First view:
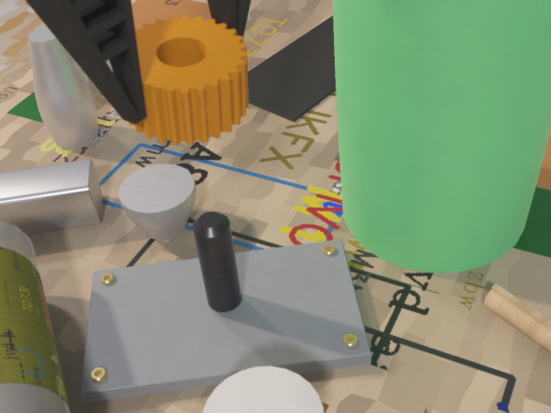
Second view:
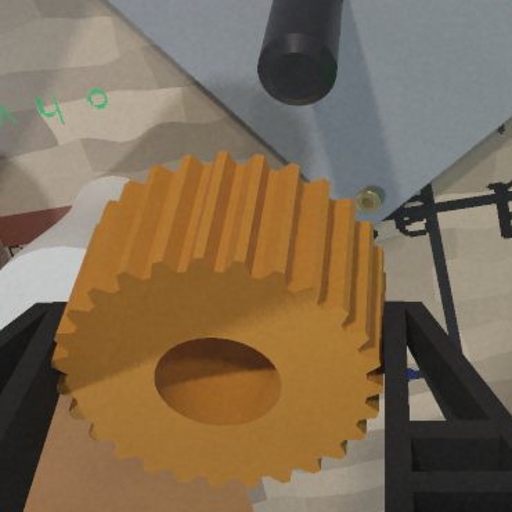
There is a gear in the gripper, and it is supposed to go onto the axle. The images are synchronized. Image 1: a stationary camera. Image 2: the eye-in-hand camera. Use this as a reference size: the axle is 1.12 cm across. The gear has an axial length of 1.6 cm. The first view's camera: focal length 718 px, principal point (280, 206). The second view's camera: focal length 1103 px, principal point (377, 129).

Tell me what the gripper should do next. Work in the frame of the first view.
Tilt the gear's rear end 4° left and 6° farther from the camera, pivoting on its leading end. Move the gear 0.6 mm right and 4.1 mm farther from the camera. Then slide it straight on.

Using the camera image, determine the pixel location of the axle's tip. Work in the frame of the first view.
(210, 219)

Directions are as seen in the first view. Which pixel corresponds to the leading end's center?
(186, 104)

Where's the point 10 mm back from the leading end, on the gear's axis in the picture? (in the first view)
(183, 71)

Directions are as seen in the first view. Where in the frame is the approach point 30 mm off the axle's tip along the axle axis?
(195, 137)

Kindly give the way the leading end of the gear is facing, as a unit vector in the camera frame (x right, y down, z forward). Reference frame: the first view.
[-0.02, 0.68, 0.73]

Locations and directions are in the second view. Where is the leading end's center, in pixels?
(239, 270)

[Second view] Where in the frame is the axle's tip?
(296, 76)

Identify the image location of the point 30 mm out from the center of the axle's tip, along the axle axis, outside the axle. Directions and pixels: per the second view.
(278, 185)

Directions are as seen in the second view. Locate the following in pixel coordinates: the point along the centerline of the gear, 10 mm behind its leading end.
(226, 339)

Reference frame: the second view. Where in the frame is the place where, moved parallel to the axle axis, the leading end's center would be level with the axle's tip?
(274, 92)

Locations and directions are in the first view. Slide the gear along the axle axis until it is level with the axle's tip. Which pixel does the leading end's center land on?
(209, 229)

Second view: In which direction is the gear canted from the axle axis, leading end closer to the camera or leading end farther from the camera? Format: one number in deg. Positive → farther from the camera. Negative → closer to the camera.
-7

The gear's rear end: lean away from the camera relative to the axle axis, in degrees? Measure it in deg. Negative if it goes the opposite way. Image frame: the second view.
7
